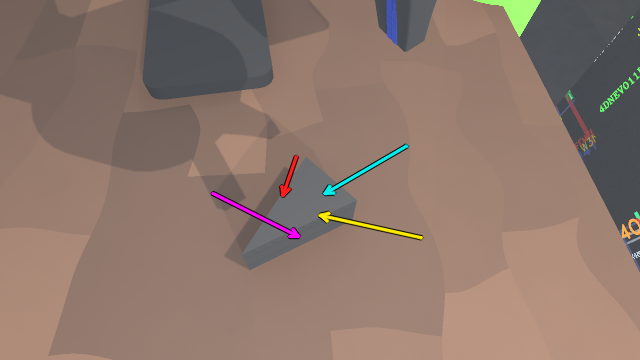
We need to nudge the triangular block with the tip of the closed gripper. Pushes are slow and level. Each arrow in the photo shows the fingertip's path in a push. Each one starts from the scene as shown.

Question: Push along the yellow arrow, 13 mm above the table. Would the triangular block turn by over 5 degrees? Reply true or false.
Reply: true

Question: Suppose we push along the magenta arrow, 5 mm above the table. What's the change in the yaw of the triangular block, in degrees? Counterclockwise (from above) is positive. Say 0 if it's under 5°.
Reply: 43
